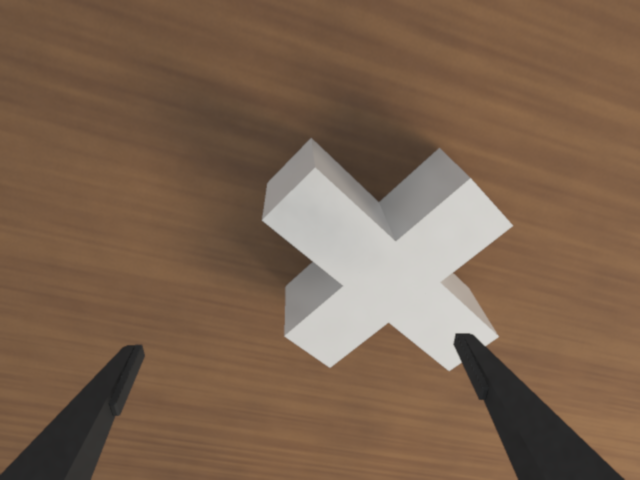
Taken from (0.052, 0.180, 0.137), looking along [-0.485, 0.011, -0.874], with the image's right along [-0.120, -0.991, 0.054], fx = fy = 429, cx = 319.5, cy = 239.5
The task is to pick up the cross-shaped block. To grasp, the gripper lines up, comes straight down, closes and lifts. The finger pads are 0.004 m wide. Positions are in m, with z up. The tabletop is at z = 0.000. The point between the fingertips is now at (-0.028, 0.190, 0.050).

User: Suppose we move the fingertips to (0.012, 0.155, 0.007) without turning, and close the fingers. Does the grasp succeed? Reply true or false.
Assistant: false

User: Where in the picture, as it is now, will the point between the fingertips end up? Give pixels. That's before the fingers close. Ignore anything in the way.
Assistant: (393, 137)

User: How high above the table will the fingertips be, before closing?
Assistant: 0.007 m
